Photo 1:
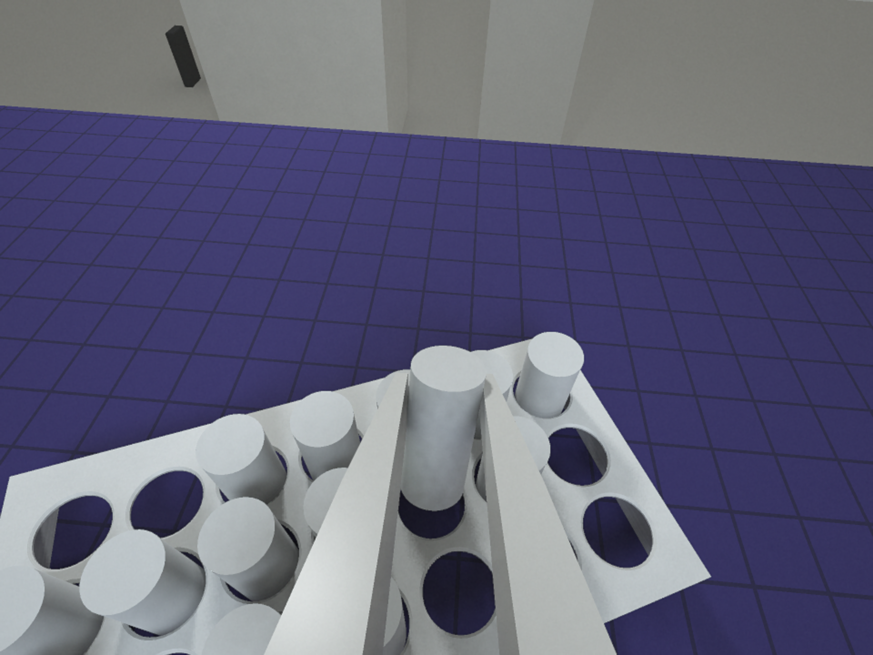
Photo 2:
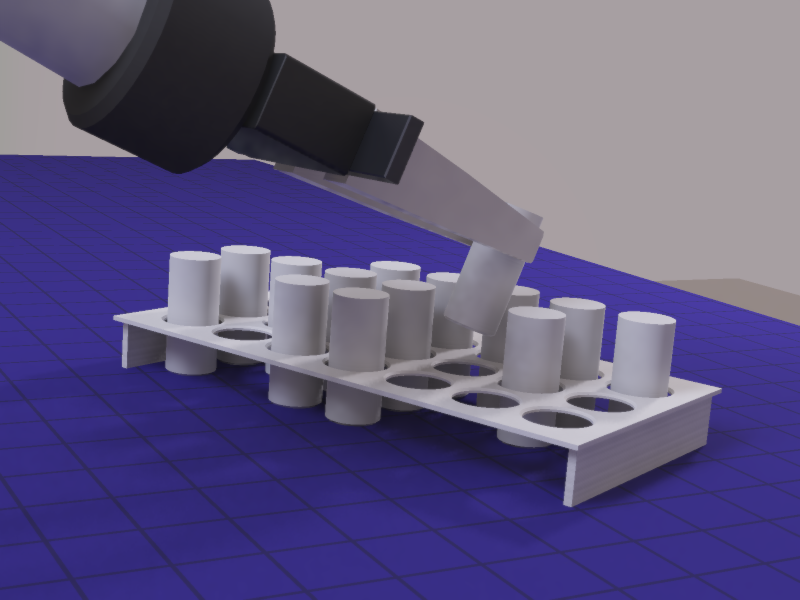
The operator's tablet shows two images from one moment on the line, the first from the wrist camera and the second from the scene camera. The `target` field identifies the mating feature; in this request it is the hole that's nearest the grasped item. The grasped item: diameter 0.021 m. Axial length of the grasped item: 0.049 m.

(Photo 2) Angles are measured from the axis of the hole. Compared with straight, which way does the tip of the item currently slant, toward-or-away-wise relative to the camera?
Toward the camera
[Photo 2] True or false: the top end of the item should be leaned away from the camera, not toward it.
False
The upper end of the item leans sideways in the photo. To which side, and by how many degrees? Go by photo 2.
Right, 17°
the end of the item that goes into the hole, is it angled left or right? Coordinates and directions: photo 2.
left
